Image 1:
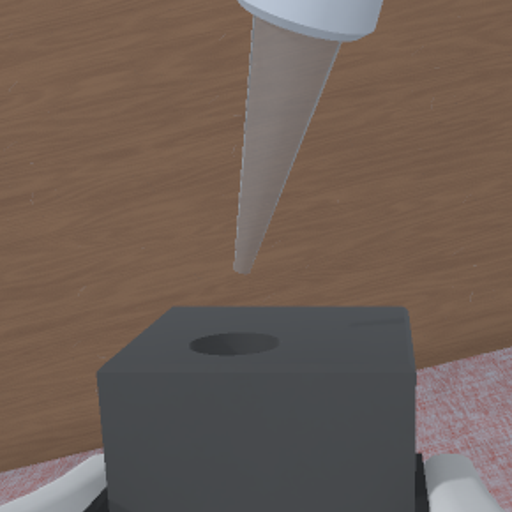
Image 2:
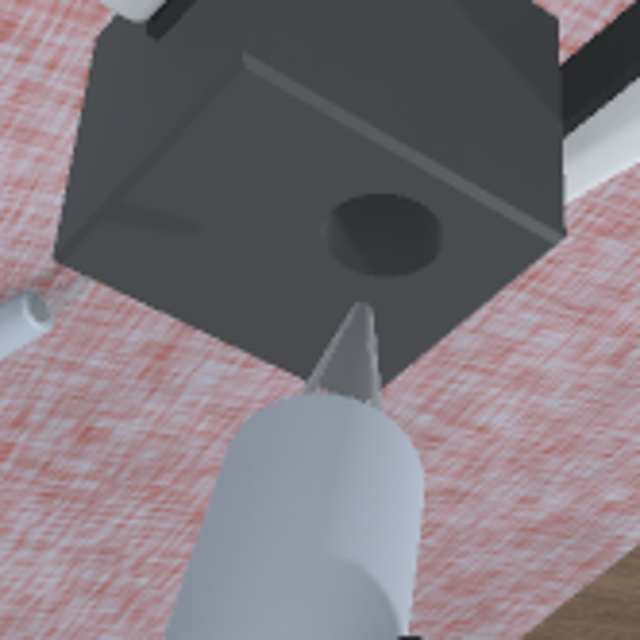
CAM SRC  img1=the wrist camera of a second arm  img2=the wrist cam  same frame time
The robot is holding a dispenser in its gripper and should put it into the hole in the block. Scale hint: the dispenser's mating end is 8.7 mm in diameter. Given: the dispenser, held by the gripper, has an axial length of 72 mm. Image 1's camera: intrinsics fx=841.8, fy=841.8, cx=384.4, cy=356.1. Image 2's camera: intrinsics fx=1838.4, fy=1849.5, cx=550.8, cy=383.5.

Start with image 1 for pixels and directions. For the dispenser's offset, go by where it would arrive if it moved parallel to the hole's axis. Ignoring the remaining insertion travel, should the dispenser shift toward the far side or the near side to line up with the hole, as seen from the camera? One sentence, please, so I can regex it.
It should shift toward the near side.

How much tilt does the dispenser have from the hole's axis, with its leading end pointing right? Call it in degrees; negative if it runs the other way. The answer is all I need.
-13

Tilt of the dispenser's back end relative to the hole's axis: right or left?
right
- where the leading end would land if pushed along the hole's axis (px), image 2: (365, 239)
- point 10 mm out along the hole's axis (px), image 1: (230, 253)
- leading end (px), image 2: (361, 312)
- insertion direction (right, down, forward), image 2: [-0.02, -0.78, 0.63]
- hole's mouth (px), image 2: (383, 236)
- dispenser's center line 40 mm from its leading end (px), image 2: (303, 574)
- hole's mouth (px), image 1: (235, 343)
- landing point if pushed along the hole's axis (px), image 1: (244, 340)
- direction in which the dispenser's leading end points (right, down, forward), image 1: [-0.29, 0.79, 0.54]
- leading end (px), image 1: (241, 269)
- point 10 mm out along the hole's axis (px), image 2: (378, 327)
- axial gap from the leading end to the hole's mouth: 8.1 mm
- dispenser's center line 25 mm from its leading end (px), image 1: (294, 45)

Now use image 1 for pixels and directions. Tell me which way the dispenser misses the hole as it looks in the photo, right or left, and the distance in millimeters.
Right, 1.1 millimeters

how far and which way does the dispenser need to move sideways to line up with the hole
1.1 mm left

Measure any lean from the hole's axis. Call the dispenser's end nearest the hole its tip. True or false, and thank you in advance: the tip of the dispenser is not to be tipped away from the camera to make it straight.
True

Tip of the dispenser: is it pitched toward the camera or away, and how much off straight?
Away, 22°

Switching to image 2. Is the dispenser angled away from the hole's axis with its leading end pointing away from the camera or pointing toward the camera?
away
